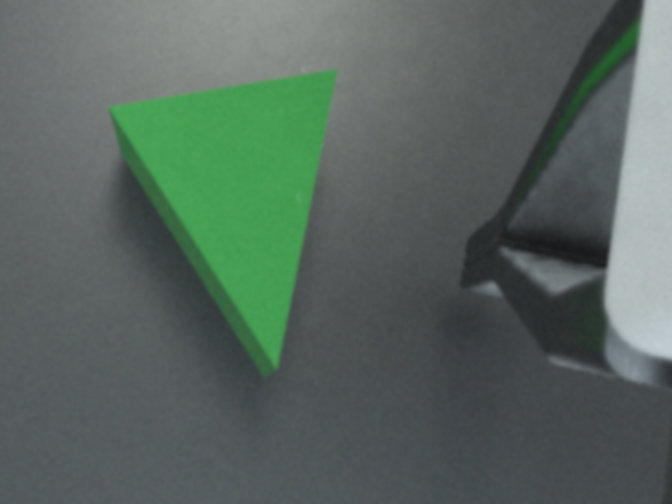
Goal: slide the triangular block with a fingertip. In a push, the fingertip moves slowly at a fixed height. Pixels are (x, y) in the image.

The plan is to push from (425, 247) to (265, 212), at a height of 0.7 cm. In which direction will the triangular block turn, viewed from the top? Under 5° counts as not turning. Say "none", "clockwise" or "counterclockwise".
none
